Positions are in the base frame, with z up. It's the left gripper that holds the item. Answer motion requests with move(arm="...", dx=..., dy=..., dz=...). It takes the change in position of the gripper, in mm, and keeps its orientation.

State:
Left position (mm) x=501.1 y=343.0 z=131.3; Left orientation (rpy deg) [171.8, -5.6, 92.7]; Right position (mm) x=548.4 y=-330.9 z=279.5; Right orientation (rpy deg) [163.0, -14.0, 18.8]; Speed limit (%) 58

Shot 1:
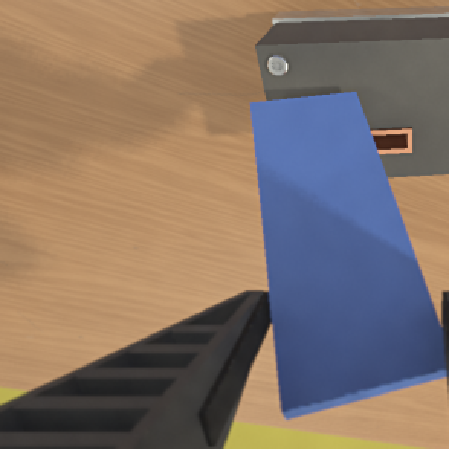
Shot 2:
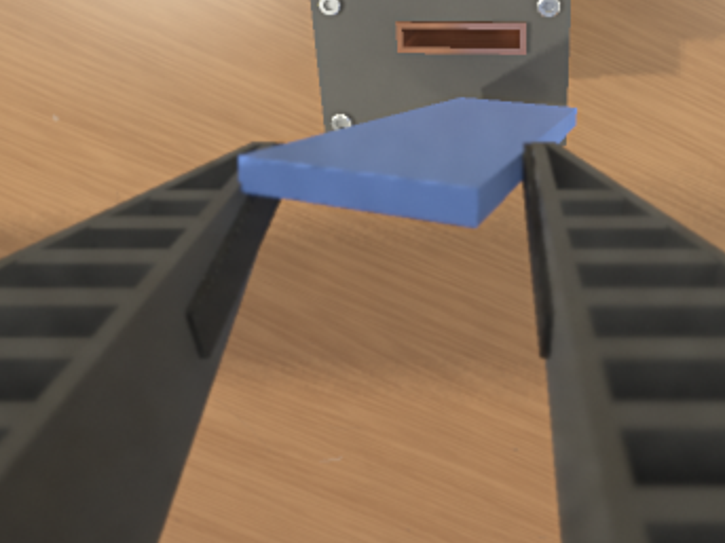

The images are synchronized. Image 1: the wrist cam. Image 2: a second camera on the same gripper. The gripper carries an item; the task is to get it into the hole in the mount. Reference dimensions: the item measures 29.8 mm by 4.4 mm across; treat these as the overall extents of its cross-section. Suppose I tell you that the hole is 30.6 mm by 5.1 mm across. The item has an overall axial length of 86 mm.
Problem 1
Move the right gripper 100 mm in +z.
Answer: move(arm="right", dx=0.0, dy=0.0, dz=100.0)
